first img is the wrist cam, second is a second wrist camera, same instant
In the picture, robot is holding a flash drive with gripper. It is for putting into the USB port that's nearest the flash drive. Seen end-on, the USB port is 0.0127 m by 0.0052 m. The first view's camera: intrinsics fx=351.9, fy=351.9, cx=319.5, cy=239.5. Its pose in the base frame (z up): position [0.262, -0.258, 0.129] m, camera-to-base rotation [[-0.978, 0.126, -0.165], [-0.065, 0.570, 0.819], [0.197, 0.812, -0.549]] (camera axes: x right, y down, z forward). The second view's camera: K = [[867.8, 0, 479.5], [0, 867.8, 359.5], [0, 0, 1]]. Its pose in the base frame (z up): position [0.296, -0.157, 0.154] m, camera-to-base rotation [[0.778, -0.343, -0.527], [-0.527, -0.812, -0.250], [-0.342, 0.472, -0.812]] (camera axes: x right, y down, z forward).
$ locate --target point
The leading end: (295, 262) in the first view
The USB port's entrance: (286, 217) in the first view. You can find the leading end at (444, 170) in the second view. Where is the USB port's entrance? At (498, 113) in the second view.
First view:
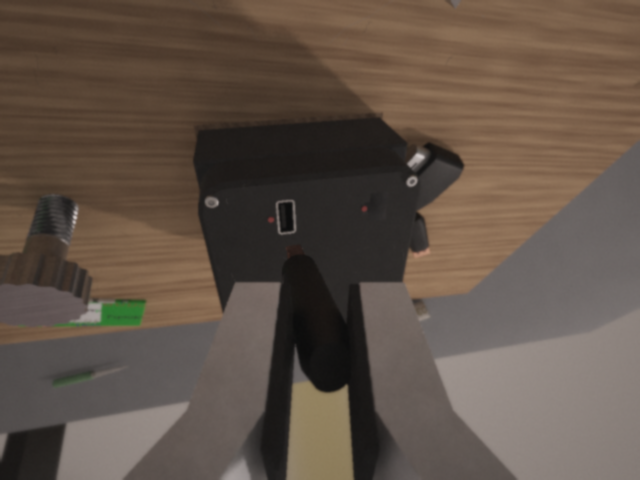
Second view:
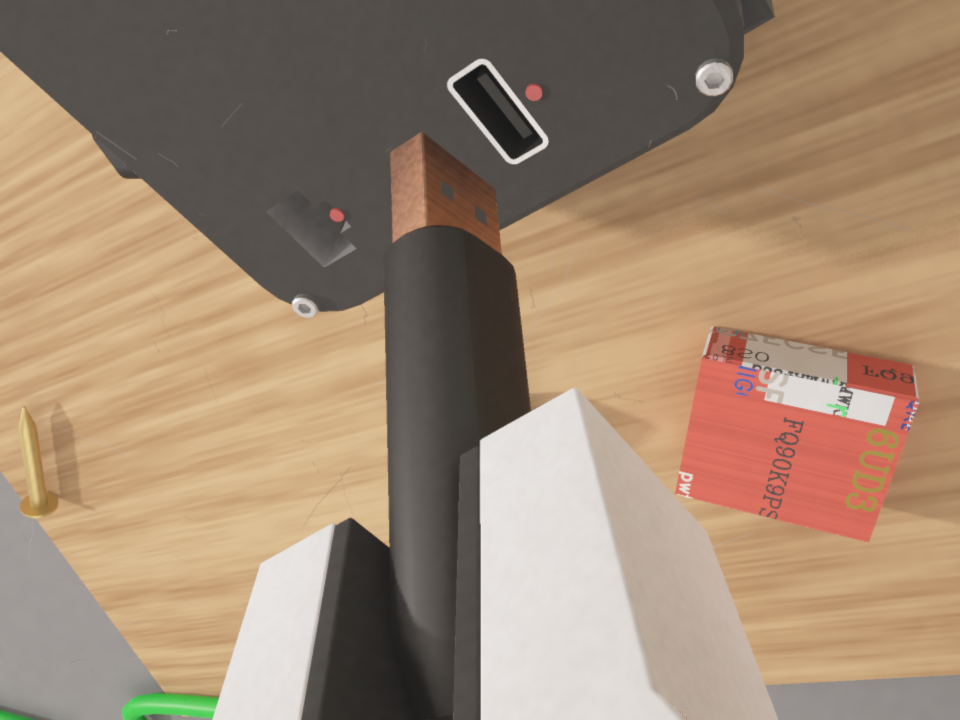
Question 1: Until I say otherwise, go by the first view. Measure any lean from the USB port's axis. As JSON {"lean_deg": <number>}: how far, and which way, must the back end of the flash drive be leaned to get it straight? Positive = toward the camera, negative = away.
{"lean_deg": -19.9}
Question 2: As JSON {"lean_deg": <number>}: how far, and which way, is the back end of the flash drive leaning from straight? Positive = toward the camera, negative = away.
{"lean_deg": 19.9}
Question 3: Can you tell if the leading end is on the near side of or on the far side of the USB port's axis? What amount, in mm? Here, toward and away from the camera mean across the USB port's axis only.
Far side, 4.9 mm
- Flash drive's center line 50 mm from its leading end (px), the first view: (326, 356)
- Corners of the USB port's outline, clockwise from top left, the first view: (277, 202), (292, 201), (294, 231), (280, 233)
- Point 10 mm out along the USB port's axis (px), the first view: (290, 233)
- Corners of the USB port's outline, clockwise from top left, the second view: (450, 84), (483, 61), (545, 142), (512, 161)
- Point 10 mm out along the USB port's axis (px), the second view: (486, 158)
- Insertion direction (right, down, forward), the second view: [0.16, -0.71, 0.69]
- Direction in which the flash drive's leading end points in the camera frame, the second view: [-0.07, -0.87, 0.49]
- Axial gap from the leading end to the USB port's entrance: 19.0 mm
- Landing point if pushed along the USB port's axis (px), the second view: (473, 81)
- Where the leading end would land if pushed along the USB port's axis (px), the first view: (287, 229)
